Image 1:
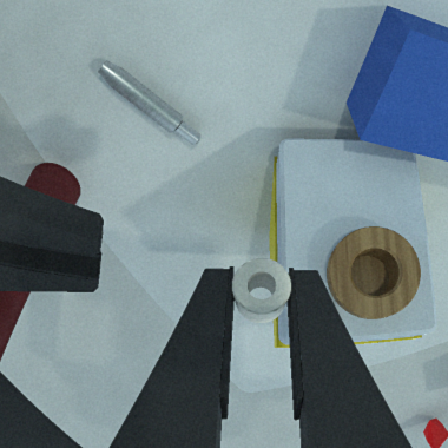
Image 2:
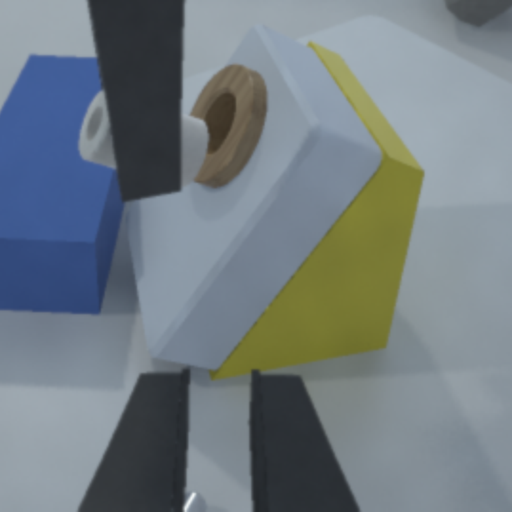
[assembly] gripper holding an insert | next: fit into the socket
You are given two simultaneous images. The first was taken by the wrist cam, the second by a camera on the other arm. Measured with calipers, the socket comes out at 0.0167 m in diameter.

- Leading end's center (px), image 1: (260, 298)
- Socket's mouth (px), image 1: (376, 271)
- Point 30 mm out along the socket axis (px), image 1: (405, 249)
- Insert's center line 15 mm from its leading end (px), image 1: (261, 289)
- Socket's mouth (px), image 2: (214, 121)
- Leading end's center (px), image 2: (189, 153)
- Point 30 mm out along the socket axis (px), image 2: (109, 80)
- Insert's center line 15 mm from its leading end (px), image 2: (118, 130)
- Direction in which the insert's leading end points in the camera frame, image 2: [0.83, 0.32, 0.46]
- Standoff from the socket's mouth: 23 mm
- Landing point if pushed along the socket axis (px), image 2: (284, 187)
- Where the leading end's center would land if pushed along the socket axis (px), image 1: (257, 307)
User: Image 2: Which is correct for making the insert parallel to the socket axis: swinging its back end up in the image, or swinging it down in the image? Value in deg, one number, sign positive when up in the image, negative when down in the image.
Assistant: 2
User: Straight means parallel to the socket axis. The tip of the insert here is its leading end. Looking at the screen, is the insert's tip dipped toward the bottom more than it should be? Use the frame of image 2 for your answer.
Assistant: No
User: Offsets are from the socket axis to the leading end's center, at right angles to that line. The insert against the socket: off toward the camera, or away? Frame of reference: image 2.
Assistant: toward the camera
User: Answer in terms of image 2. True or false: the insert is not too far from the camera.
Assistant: True
